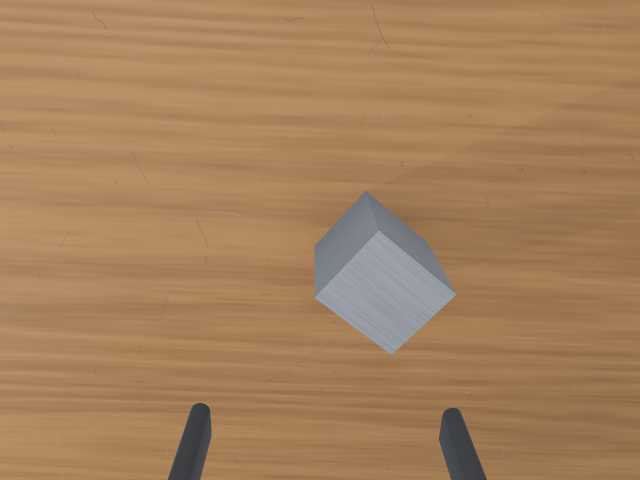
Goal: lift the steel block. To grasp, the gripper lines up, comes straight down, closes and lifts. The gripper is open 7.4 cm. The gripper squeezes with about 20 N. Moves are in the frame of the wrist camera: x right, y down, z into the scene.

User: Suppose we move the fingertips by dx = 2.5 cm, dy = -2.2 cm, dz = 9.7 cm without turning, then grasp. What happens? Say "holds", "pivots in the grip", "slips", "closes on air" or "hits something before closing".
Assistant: slips

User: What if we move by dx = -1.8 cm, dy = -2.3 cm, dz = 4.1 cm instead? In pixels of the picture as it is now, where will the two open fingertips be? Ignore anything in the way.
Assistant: [189, 325] and [371, 329]

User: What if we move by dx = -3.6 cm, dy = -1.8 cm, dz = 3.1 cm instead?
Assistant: [135, 342] and [327, 346]

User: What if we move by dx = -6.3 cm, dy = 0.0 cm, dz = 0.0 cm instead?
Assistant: [18, 419] and [248, 423]

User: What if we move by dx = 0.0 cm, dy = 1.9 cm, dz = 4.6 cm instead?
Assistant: [235, 426] and [413, 429]

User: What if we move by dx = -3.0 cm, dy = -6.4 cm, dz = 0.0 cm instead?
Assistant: [118, 220] and [346, 226]

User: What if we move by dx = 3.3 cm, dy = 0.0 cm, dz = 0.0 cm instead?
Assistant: [312, 419] and [539, 423]
